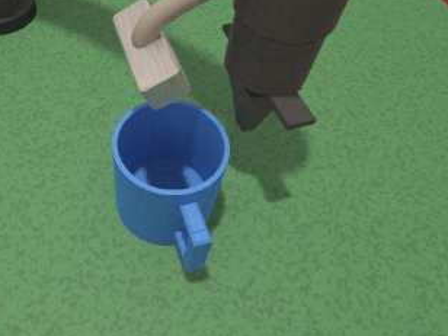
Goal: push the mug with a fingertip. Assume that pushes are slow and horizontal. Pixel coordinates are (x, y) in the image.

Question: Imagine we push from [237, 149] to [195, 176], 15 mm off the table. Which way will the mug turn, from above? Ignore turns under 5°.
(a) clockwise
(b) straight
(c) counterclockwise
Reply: b
